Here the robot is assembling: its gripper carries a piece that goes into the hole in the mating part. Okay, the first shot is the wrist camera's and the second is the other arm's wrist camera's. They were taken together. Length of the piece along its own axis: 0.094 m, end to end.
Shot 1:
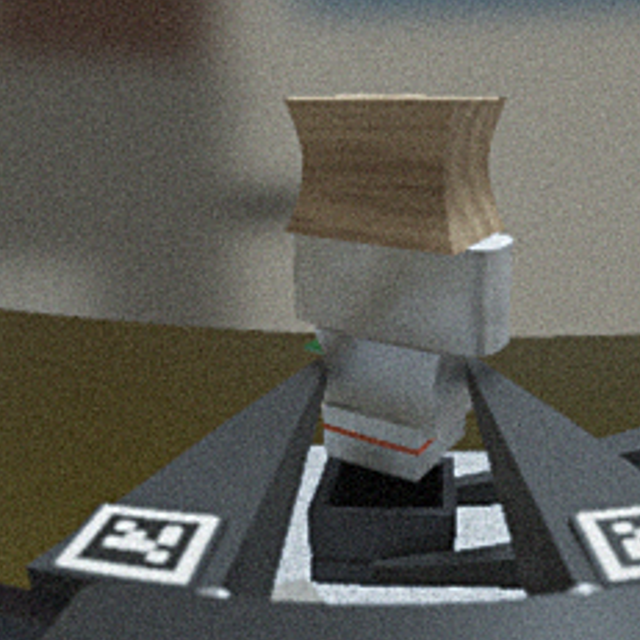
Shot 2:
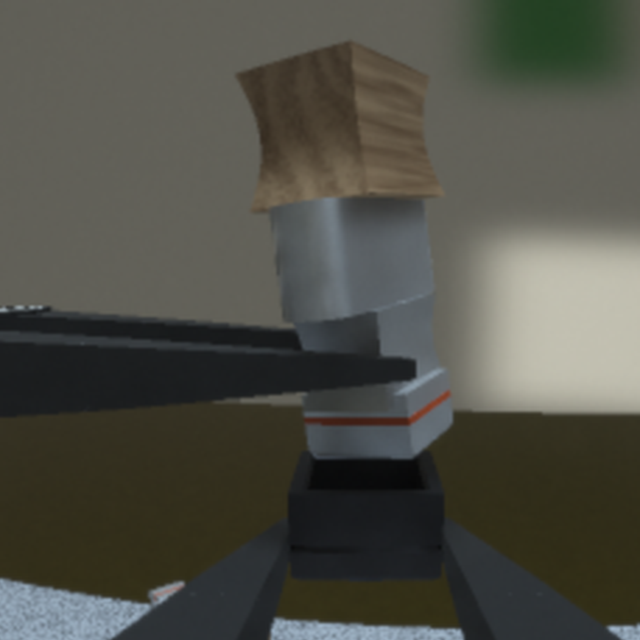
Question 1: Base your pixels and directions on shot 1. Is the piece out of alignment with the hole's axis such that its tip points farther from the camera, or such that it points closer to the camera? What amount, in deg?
7° farther
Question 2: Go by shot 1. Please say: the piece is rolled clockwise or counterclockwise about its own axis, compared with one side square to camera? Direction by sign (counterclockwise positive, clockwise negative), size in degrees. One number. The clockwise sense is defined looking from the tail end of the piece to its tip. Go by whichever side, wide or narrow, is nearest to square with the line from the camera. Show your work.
Across its tip, its midline runs from (355, 435) to (439, 458)
Square to the camera, that would run from (347, 446) to (444, 446)
So it's rolled about 30° clockwise
=> -30
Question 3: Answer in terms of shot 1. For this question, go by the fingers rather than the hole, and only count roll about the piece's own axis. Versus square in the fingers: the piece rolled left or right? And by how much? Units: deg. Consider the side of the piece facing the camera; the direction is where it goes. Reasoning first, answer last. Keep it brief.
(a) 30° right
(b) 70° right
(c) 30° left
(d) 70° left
Across its tip, its midline runs from (355, 435) to (439, 458)
Square in the fingers, that would run from (347, 446) to (444, 446)
So it's rolled about 30° left
=> c
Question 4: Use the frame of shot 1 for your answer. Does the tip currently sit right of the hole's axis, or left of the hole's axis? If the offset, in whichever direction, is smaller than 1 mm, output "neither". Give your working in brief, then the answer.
Tip at (396, 446), hole at (386, 482)
Gap along the axis ≈ 8.8 mm
Pushed straight in, it lands at (396, 475)
Its miss has a component of 10.2 px right
Scale that way ≈ 3.67 px/mm
Offset = 10.2 / 3.67 = 2.8 mm
=> Right
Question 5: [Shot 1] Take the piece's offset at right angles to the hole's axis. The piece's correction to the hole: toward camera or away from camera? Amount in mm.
Toward camera, 4.4 mm.
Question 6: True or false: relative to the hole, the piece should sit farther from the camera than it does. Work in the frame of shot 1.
False
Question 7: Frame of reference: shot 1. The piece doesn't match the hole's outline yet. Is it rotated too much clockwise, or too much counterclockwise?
It's rotated too much clockwise.
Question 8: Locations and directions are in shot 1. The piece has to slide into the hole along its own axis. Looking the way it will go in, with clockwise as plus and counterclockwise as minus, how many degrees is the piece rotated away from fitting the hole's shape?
+27°
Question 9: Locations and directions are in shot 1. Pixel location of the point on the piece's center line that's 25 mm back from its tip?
(396, 364)
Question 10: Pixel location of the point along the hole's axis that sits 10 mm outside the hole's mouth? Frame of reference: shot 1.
(386, 449)
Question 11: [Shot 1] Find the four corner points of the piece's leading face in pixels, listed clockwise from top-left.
(328, 454), (380, 417), (460, 437), (415, 481)
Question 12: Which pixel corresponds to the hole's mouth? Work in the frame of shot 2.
(366, 470)
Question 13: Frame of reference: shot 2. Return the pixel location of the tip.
(384, 440)
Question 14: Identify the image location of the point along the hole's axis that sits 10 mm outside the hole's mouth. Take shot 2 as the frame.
(366, 434)
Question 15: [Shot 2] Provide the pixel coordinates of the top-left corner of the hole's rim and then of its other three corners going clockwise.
(315, 455), (416, 455), (425, 488), (306, 488)
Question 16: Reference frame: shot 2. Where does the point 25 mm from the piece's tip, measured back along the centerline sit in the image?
(372, 345)
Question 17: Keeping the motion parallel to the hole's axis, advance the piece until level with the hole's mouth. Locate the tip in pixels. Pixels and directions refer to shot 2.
(383, 473)
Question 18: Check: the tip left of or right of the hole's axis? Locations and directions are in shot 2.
Right
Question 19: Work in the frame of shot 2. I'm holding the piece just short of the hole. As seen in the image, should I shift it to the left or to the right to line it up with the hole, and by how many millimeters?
To the left, 4.6 mm
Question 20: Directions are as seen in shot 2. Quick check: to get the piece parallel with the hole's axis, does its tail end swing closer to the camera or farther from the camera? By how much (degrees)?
1° farther
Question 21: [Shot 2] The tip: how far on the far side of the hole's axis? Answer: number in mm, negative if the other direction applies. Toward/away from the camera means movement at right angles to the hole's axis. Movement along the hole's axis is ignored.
-2.4
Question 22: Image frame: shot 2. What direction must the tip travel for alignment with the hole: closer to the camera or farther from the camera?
Farther
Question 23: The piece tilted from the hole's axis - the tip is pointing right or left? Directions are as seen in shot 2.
Right
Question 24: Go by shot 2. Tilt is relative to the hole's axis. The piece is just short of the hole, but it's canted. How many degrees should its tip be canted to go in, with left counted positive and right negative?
+7°
